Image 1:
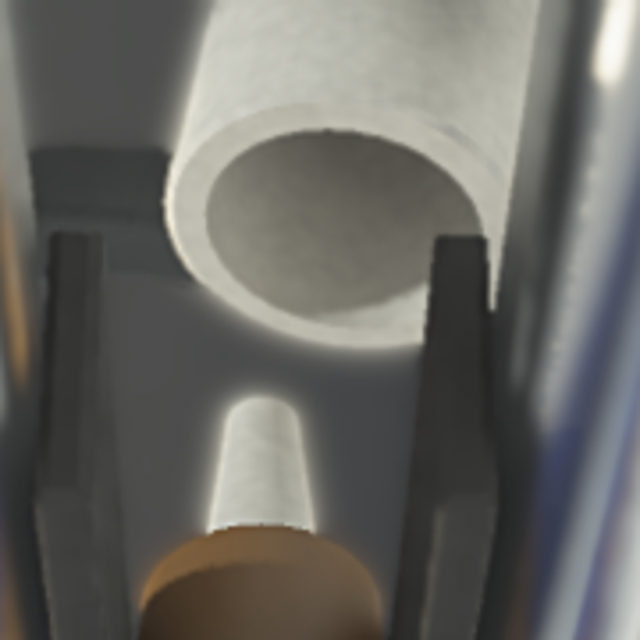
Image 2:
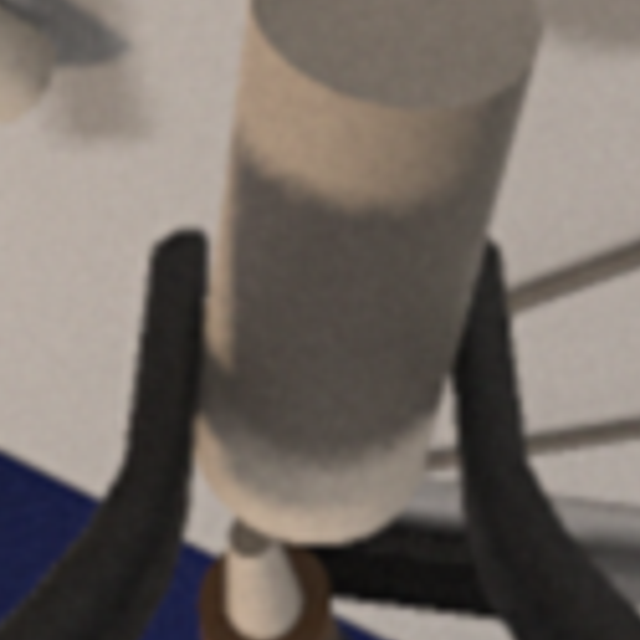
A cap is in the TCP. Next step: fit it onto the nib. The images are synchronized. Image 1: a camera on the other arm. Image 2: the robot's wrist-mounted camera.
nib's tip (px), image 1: [262, 423]
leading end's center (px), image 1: [343, 233]
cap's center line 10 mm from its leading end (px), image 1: [377, 54]
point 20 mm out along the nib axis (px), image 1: [265, 120]
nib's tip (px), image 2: [251, 535]
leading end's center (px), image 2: [309, 438]
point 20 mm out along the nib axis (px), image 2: [220, 378]
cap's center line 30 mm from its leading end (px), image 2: [379, 88]
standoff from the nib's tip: 6.9 mm
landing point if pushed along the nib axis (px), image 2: [315, 488]
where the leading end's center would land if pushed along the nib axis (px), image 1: [346, 346]
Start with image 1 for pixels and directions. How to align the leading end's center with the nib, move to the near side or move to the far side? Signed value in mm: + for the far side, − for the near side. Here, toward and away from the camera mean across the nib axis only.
3.8
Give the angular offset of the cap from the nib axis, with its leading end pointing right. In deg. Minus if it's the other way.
-9
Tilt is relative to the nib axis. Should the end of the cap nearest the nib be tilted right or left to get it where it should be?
right
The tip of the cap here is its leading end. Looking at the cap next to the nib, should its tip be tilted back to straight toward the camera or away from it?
Its tip should be tilted back toward the camera.
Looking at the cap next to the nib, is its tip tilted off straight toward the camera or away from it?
Its tip is tilted off away from the camera.
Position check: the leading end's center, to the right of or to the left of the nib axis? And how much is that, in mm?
right, 3.3 mm
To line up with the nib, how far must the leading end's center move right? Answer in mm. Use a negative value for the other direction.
-3.3
